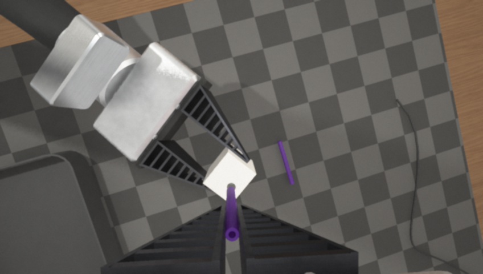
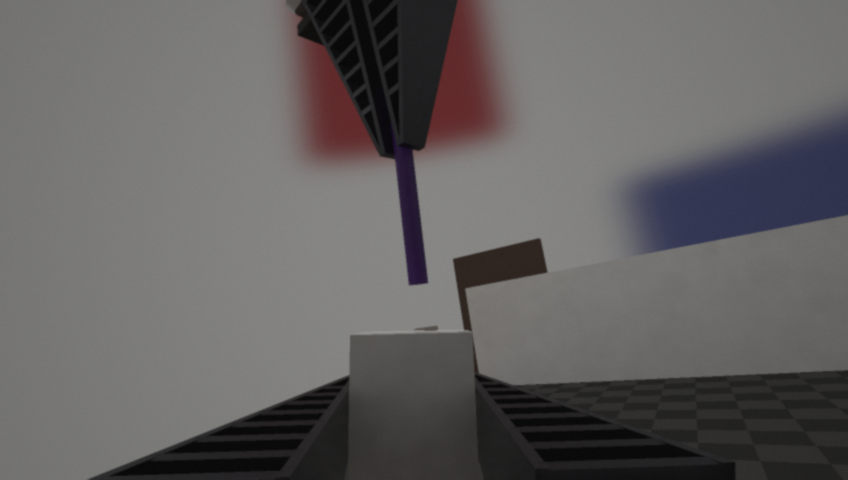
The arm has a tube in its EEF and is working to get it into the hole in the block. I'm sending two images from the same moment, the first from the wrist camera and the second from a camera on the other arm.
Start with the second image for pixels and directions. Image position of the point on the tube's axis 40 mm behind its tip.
(405, 167)
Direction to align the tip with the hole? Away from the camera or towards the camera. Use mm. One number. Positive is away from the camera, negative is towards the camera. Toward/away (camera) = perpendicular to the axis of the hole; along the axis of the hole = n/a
+1.9
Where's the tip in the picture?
(418, 284)
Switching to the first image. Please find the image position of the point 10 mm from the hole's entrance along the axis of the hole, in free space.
(231, 191)
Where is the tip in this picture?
(230, 190)
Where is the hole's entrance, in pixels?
(231, 187)
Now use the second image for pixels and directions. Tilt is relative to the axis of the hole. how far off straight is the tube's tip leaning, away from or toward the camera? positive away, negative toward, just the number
+2°
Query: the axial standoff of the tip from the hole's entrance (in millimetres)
14.9 mm
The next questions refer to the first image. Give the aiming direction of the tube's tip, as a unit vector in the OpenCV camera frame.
[-0.05, -0.05, 1.00]
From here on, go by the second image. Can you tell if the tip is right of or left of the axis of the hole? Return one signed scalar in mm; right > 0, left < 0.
-2.0
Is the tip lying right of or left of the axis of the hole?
left
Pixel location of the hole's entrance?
(425, 330)
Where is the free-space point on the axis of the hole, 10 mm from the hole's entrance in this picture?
(425, 299)
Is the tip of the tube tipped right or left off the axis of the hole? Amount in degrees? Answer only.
right, 5°
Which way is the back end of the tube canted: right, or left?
It's canted left.
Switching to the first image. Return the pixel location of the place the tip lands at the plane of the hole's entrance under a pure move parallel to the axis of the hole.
(231, 183)
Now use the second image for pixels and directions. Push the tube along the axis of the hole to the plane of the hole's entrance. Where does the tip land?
(419, 331)
